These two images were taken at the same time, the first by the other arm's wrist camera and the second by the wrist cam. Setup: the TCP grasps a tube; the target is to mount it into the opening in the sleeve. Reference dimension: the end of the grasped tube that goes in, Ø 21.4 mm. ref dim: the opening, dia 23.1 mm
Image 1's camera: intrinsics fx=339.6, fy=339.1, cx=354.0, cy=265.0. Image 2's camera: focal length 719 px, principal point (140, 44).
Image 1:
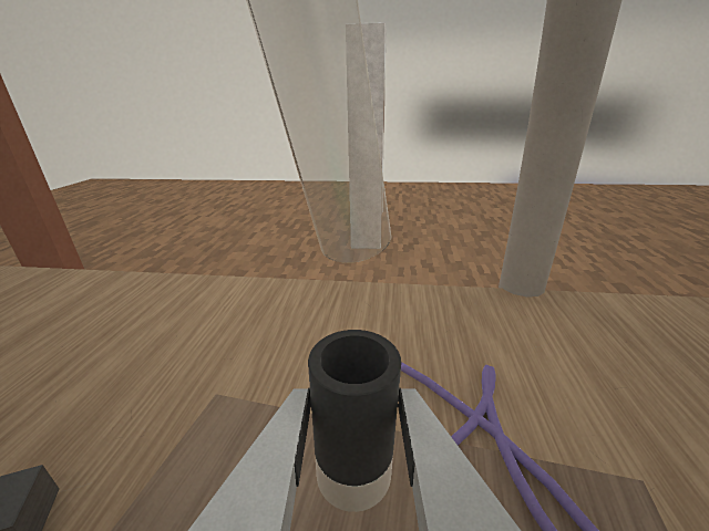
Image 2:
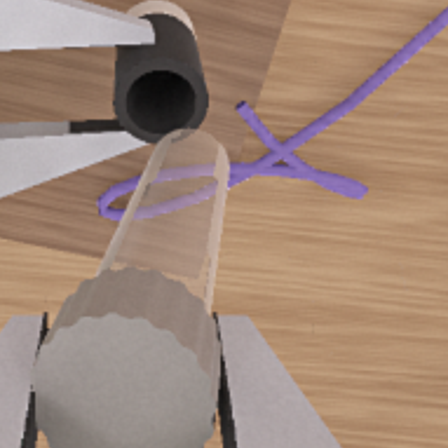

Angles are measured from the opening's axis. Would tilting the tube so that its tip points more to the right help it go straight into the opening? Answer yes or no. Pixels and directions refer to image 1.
no
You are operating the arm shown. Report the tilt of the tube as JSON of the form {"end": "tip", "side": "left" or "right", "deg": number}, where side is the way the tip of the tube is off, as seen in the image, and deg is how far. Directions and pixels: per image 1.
{"end": "tip", "side": "right", "deg": 11}
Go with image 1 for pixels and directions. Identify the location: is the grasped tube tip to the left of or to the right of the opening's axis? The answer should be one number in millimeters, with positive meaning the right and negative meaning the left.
0.2
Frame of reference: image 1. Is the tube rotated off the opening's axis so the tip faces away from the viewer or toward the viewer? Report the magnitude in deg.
Away, 10 degrees
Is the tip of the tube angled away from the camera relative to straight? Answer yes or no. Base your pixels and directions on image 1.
yes
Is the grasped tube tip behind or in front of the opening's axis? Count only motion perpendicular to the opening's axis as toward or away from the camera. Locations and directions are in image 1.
Behind
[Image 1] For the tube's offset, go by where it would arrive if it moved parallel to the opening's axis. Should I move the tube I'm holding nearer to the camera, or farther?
I should move it nearer.
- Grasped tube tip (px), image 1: (356, 243)
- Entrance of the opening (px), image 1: (354, 357)
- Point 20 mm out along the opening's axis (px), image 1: (355, 308)
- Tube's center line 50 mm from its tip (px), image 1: (313, 49)
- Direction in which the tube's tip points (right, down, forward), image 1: [0.18, 0.78, 0.60]
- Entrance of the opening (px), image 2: (161, 102)
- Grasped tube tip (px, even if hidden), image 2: (190, 165)
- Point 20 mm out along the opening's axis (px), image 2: (163, 131)
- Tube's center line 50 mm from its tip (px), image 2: (166, 245)
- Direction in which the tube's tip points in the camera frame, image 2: [0.16, -0.17, 0.97]
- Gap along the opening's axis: 38.9 mm
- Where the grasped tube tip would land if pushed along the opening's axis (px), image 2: (181, 103)
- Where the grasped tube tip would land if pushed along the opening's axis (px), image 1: (355, 344)
